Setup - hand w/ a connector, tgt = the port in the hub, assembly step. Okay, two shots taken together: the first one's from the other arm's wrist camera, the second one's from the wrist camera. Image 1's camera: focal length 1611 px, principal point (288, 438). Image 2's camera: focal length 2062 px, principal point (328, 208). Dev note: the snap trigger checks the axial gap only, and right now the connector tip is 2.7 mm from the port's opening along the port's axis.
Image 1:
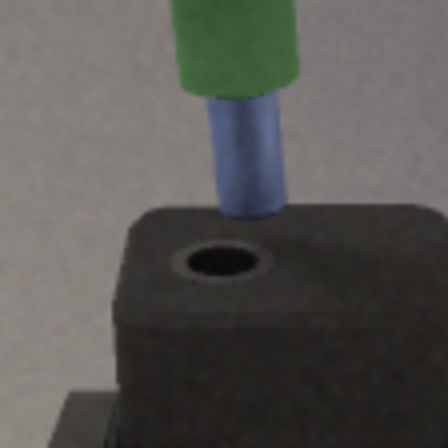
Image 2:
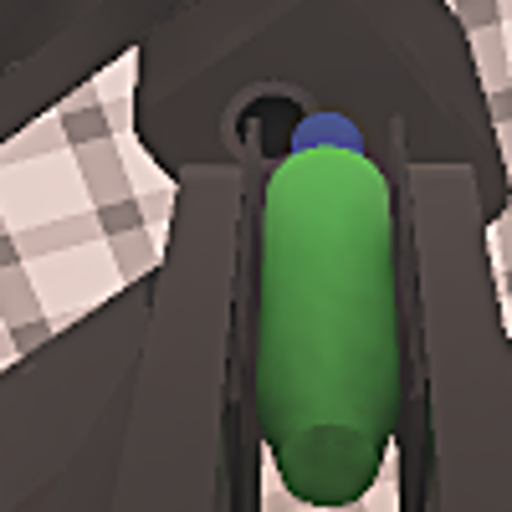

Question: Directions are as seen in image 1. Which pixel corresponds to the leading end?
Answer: (253, 211)
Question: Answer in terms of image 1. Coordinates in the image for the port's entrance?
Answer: (222, 261)
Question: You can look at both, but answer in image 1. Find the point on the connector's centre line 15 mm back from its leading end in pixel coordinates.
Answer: (234, 25)
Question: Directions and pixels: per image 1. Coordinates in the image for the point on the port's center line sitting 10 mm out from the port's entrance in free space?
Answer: (218, 139)
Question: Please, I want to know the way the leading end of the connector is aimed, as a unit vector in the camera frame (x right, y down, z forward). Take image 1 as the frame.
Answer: [0.08, 0.85, 0.52]
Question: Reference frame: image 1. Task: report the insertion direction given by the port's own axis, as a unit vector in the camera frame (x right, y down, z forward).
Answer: [0.01, 0.86, 0.51]
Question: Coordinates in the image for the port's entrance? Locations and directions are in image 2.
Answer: (272, 126)
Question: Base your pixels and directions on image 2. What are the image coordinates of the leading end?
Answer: (327, 140)
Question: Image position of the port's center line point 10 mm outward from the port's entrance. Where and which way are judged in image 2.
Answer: (277, 187)
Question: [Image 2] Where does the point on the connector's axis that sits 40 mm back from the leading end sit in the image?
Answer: (328, 414)
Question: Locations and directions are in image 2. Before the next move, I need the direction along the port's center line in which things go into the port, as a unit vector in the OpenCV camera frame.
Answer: [-0.06, -0.50, 0.87]
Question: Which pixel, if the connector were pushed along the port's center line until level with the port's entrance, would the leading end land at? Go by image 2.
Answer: (324, 123)
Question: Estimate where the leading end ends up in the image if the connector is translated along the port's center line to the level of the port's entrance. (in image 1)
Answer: (254, 243)
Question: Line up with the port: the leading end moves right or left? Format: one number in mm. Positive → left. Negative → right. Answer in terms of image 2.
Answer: 4.2
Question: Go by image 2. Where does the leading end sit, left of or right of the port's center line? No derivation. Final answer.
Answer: right
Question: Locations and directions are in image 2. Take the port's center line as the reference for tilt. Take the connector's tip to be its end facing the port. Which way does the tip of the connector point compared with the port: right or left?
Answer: Right
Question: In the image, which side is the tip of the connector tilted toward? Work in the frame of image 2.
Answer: Right
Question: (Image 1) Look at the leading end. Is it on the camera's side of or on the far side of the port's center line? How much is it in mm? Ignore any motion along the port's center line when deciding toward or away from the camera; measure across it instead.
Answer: far side, 3.3 mm
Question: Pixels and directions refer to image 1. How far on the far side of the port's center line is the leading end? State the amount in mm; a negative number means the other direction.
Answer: 3.3
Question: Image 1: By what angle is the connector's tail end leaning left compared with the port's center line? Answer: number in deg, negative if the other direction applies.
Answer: 5
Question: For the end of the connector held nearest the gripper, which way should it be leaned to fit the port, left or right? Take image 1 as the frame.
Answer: right
